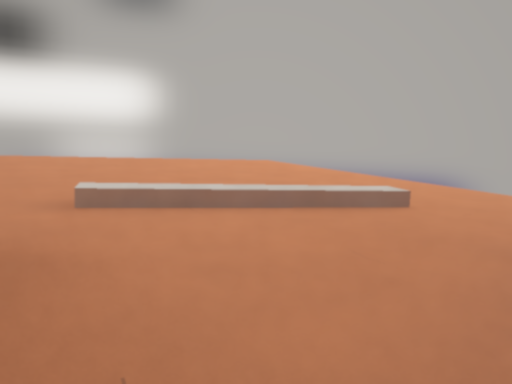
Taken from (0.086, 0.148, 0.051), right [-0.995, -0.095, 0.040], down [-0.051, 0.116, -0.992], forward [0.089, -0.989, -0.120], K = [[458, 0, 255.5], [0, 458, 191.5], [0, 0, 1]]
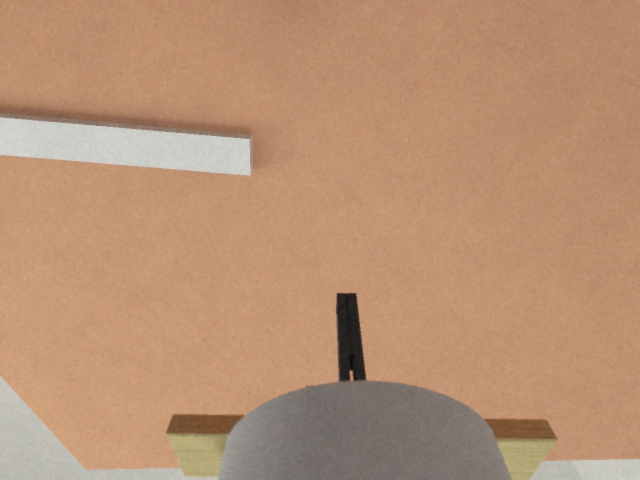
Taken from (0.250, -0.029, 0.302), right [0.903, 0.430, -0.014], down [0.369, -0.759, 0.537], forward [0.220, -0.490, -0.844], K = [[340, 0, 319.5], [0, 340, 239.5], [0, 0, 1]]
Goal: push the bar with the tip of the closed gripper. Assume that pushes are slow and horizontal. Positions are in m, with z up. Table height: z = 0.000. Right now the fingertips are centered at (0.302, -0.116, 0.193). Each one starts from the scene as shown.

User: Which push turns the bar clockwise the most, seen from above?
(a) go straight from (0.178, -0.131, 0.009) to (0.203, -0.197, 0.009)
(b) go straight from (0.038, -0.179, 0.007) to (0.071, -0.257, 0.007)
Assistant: (a)

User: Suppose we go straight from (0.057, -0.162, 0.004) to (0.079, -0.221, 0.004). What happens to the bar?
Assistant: It slides, and turns counterclockwise by about 15° (seen from above).

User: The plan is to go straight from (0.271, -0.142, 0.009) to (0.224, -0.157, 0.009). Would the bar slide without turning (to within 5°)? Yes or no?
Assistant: Yes

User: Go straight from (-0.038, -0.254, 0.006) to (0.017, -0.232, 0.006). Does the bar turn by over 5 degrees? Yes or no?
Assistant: No

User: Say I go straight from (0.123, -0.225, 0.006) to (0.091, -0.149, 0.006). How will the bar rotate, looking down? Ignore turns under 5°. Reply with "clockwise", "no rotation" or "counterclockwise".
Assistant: clockwise

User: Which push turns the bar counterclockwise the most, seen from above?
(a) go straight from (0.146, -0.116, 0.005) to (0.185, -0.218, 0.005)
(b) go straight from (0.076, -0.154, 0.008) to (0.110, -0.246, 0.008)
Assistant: (b)

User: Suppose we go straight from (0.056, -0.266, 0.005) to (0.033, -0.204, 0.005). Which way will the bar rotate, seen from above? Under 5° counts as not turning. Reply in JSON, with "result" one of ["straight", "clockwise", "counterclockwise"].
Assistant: {"result": "clockwise"}

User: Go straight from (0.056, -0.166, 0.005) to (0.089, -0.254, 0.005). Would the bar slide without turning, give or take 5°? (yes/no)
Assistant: no

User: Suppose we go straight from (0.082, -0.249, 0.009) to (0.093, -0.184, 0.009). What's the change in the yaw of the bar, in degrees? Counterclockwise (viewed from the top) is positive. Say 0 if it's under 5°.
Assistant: -16

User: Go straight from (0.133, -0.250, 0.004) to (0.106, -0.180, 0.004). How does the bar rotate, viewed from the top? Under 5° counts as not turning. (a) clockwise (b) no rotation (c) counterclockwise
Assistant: a
